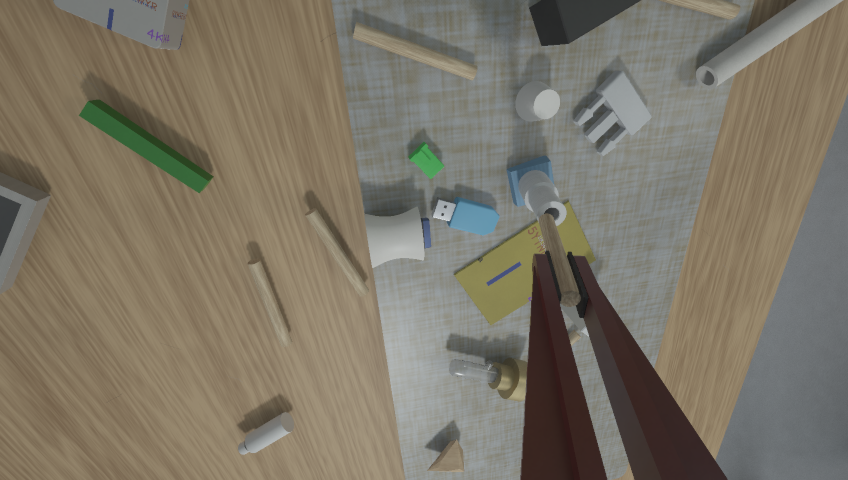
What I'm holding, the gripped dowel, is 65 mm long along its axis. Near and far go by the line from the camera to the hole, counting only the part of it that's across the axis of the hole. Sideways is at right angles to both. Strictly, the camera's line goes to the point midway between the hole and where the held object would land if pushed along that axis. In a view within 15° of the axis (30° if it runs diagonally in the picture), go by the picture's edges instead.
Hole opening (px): [551, 214]
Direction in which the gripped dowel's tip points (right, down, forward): [0.15, -0.49, 0.86]
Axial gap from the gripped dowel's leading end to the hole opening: 1 mm

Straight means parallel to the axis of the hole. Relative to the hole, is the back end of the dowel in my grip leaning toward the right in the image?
No

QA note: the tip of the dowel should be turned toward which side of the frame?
Left
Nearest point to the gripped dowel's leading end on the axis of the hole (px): [552, 215]
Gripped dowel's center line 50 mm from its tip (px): [562, 274]
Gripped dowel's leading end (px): [546, 220]

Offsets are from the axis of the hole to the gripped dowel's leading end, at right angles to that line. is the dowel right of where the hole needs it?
no

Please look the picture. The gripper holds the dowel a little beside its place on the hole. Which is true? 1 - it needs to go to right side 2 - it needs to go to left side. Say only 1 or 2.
1
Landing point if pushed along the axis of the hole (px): [545, 219]
